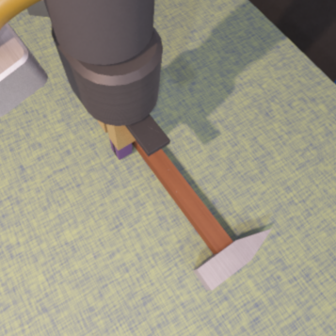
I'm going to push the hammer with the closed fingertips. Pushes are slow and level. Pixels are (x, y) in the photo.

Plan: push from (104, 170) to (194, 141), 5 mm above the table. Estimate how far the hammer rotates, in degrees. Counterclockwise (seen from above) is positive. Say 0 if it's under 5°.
-32
